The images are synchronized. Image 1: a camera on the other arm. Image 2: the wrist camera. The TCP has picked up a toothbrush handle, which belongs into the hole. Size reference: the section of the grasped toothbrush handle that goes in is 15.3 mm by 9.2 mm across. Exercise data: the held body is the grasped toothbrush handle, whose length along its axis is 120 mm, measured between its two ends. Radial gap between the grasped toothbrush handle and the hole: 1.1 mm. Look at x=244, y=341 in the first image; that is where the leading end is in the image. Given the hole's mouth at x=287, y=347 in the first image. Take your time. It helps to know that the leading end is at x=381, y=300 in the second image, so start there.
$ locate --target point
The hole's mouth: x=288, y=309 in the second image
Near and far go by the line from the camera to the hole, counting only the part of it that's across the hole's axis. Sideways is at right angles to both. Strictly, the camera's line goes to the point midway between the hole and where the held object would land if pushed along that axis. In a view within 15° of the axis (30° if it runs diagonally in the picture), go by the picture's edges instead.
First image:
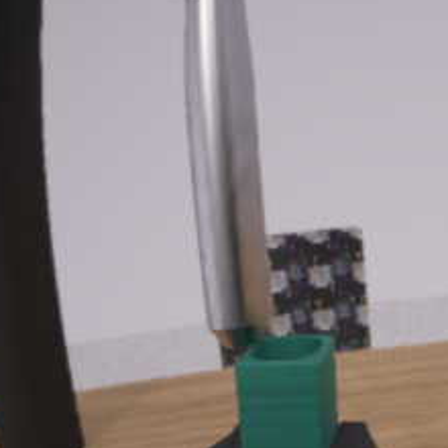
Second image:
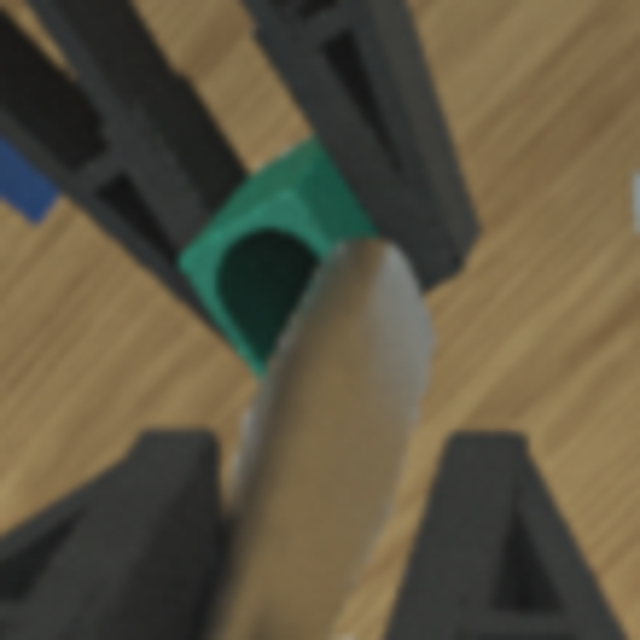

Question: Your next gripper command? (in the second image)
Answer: Swing the toothbrush handle's tail end 3° farther from the camera, pivoting on its leading end. Turn it 11° counterclockwise, as seen from its tail end. Move the toothbrush handle 7.6 mm left and 5.6 mm farther from the camera. Then push it straight in.

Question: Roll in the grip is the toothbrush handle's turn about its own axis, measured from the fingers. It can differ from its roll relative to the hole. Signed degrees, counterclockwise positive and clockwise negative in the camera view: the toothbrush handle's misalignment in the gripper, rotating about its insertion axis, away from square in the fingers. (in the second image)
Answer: 21°
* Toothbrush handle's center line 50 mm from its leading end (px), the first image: x=218, y=58
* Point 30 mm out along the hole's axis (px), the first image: x=280, y=169
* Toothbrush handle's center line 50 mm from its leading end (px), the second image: x=313, y=478
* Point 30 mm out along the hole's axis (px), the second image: x=223, y=413
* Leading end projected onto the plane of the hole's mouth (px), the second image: x=381, y=299
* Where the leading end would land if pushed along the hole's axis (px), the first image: x=244, y=343
